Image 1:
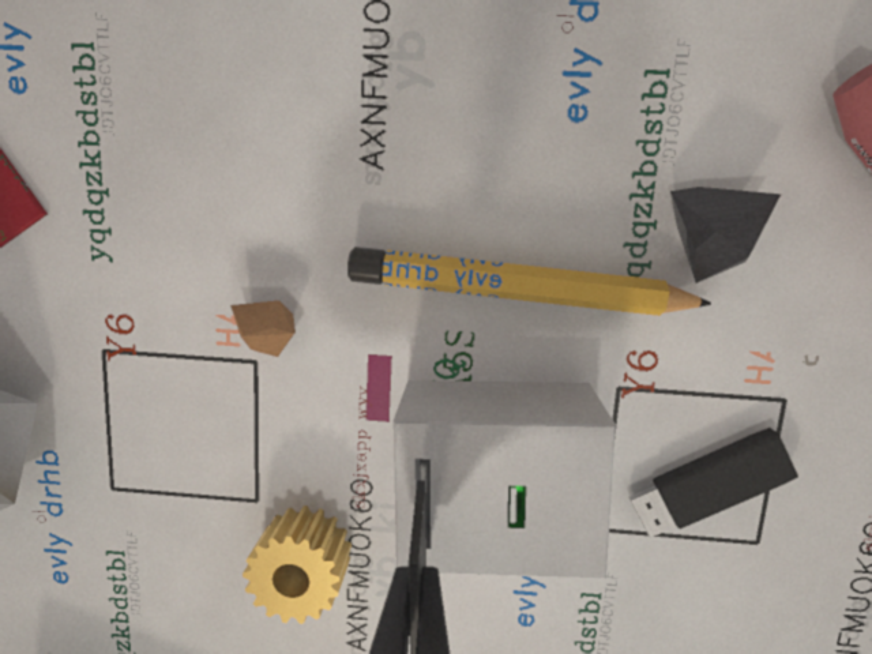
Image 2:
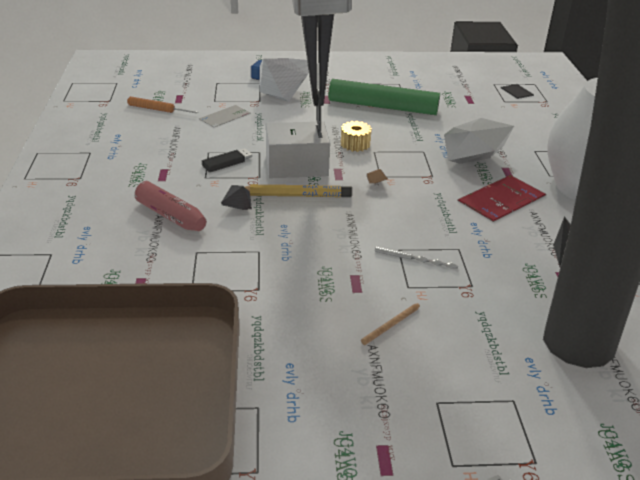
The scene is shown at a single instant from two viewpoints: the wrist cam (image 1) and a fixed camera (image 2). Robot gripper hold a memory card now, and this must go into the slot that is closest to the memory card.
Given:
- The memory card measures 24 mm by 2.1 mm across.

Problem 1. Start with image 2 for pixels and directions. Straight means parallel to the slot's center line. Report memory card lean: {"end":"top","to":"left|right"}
{"end":"top","to":"left"}
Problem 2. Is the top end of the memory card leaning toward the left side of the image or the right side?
Left side
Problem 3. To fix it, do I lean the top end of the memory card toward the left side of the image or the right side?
Right side
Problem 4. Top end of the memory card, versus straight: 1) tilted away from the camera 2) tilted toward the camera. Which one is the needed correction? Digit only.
2
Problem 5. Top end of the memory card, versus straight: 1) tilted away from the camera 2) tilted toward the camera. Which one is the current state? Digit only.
1
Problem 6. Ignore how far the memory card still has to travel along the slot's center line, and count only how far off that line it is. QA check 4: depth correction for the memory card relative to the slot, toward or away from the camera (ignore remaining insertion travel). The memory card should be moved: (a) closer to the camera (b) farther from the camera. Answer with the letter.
a
